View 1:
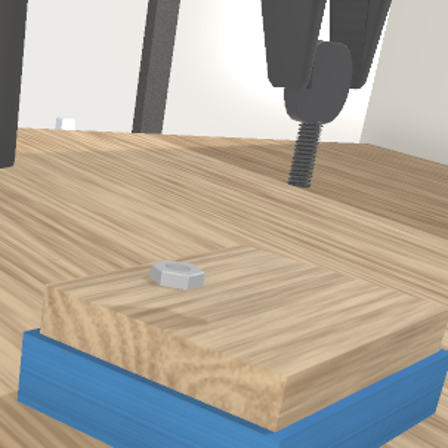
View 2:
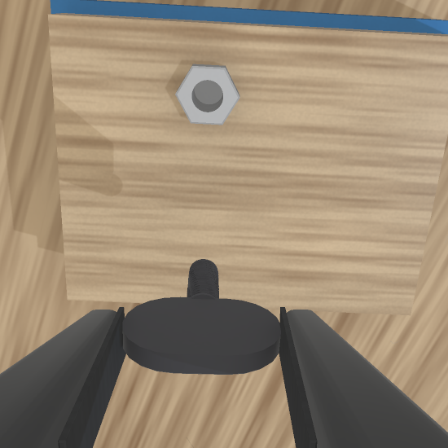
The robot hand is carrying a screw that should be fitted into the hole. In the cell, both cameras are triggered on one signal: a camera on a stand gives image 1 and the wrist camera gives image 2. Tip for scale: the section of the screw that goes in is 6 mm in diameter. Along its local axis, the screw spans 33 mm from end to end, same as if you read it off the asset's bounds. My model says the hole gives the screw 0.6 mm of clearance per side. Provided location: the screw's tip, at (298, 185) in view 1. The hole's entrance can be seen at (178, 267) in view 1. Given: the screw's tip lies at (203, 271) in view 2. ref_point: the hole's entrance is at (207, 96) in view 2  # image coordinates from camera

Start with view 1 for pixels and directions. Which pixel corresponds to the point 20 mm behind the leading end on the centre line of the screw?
(316, 98)
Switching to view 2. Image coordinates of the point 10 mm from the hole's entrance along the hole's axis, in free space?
(205, 103)
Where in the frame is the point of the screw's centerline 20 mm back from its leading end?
(202, 322)
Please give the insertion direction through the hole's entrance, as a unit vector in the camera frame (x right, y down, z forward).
[0.00, -0.39, 0.92]
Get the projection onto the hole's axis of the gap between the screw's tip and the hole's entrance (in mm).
28.5
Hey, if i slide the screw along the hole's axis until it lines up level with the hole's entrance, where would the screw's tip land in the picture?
(208, 221)
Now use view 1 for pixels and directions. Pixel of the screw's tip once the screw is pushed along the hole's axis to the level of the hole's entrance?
(275, 298)
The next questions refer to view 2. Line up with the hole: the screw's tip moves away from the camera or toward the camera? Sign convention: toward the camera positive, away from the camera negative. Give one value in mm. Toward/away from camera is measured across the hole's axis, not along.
30.0
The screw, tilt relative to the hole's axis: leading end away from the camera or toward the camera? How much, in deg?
1° away
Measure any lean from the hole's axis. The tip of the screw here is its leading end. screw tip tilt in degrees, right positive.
-2
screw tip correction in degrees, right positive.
2
